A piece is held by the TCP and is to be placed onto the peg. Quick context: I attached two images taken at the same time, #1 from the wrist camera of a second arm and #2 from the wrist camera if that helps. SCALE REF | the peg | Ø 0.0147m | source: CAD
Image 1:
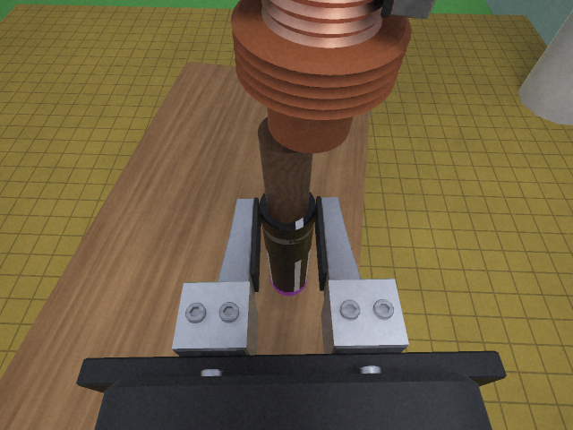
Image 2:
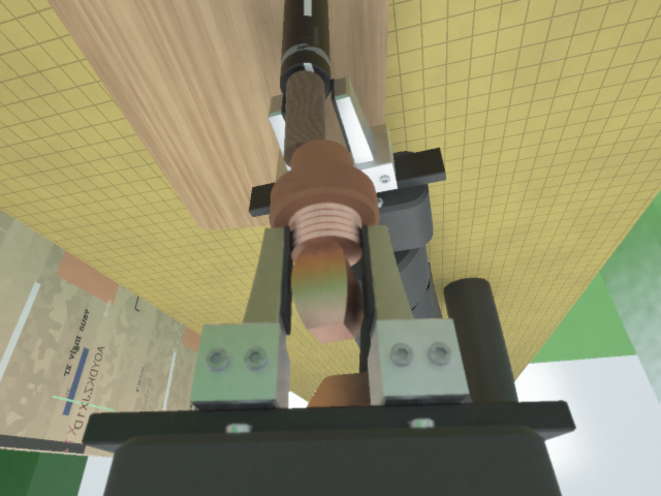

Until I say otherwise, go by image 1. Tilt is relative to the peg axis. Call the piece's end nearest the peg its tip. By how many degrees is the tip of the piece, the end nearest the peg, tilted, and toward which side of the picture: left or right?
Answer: 3° to the left
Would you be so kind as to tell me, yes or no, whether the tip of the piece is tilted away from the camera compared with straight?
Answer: No
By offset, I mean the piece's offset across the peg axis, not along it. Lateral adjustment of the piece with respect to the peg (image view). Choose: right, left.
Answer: Left
